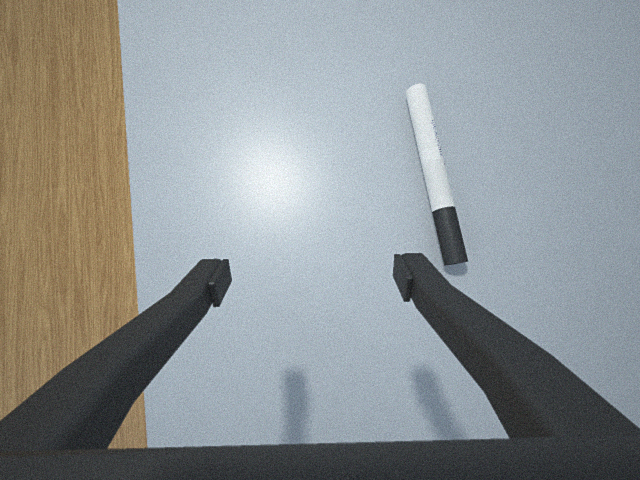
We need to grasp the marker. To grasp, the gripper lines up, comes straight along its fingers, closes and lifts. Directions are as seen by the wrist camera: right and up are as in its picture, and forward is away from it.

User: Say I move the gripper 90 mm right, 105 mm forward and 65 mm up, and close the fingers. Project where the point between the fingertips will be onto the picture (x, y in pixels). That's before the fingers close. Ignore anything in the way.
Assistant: [436, 167]

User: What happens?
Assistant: It's held firmly, and lifts cleanly.
